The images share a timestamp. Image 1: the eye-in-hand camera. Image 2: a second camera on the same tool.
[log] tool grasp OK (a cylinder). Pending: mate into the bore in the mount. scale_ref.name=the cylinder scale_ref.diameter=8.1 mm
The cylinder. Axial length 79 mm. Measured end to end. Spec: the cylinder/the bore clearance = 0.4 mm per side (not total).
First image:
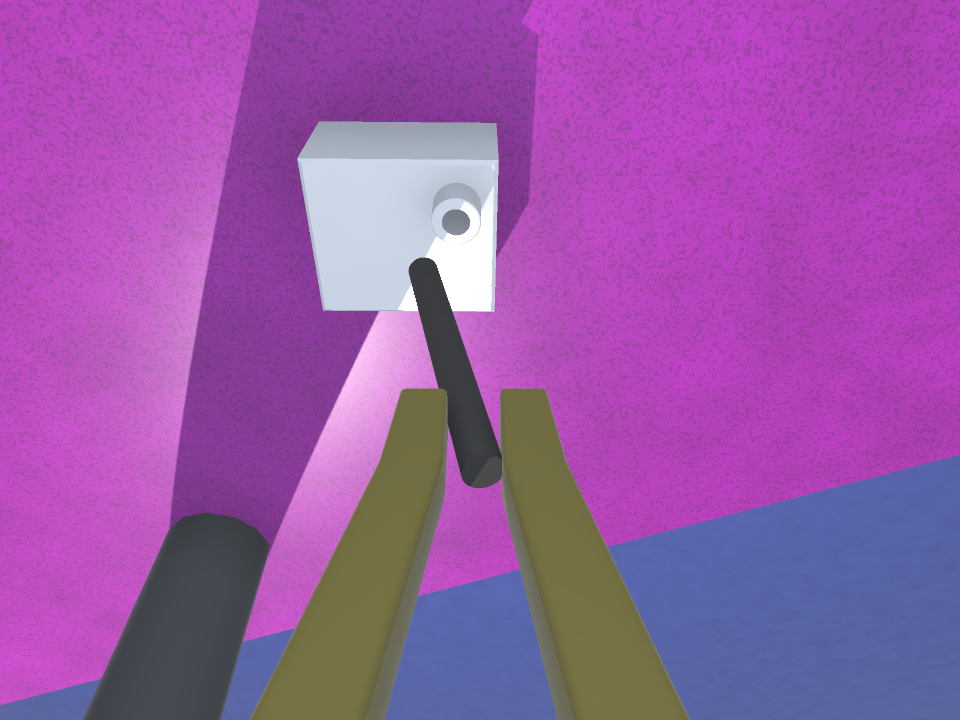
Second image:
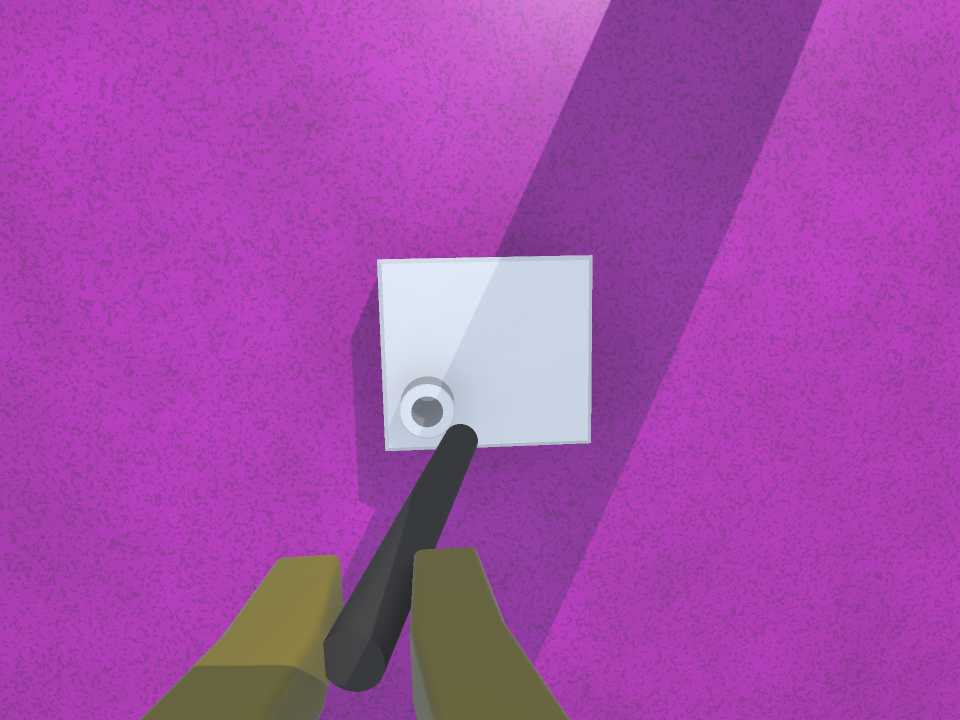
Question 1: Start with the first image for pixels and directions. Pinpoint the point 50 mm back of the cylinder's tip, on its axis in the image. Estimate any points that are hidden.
(455, 376)
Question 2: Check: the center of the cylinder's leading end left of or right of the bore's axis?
left
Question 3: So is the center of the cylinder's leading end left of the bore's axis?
yes
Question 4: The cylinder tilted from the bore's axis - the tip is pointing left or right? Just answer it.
left
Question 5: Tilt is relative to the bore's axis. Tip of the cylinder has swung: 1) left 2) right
1
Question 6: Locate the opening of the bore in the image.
(456, 222)
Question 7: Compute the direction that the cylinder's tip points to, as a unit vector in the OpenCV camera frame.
[-0.21, -0.57, 0.80]
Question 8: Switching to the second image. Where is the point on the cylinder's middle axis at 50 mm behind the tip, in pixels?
(410, 542)
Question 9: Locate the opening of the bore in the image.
(427, 411)
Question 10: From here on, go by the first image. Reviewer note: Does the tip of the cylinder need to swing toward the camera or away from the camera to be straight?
The tip needs to swing 4° toward the camera.
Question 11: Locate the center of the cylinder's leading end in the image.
(423, 270)
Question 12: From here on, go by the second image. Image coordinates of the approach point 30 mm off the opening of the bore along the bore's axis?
(426, 441)
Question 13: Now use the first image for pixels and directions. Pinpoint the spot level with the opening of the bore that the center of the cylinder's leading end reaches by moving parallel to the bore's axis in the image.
(429, 222)
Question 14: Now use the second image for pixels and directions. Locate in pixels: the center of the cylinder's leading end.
(460, 440)
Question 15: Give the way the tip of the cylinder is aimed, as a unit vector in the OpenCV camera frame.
[0.13, -0.21, 0.97]
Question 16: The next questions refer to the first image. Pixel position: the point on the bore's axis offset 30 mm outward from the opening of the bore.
(452, 271)
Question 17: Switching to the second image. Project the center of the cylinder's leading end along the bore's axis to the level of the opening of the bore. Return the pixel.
(456, 411)
